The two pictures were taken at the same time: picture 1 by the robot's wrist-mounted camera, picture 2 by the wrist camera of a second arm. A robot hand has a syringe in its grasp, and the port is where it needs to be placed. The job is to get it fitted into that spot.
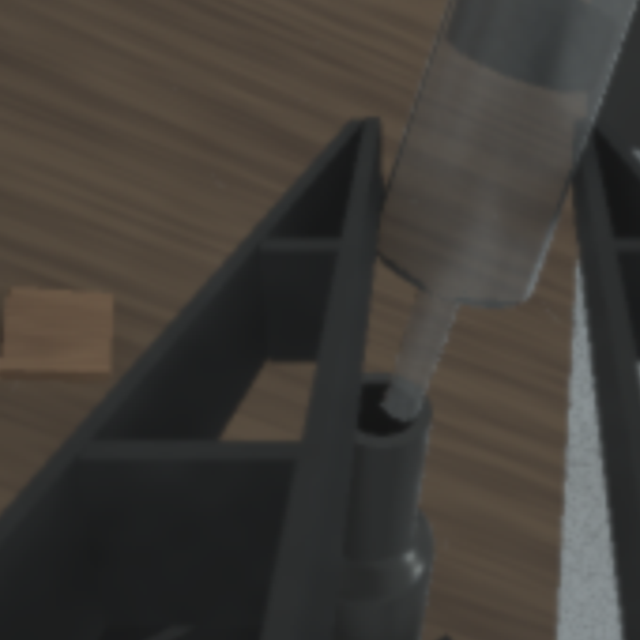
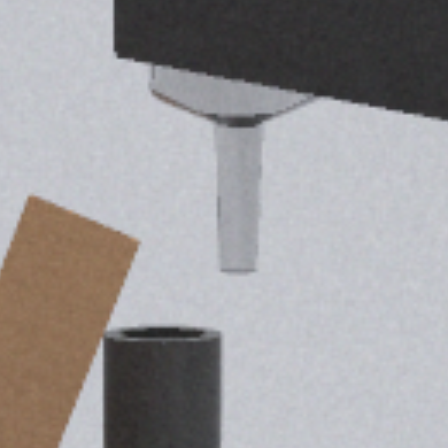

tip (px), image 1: (399, 408)
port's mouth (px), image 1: (379, 407)
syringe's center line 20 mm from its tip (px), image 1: (461, 230)
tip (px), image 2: (237, 271)
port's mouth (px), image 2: (162, 333)
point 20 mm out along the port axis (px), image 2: (163, 118)
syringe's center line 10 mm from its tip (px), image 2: (239, 163)
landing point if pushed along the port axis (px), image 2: (236, 337)
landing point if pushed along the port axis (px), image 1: (392, 459)

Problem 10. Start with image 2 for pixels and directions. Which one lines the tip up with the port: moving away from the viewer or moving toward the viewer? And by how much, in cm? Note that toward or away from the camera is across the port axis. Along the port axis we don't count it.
0.24 cm away

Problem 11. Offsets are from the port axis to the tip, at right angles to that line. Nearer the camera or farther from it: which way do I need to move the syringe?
Farther from it.

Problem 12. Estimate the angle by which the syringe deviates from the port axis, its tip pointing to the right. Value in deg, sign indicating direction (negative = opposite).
0

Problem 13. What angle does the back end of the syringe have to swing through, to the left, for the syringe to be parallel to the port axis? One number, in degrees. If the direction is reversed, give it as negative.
0

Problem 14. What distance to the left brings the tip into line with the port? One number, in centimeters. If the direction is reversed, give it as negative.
+0.70

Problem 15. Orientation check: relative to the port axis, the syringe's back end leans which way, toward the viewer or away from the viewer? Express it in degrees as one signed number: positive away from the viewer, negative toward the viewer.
+12

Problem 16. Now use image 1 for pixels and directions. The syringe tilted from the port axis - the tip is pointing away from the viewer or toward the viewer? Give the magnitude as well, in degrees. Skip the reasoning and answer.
7° toward
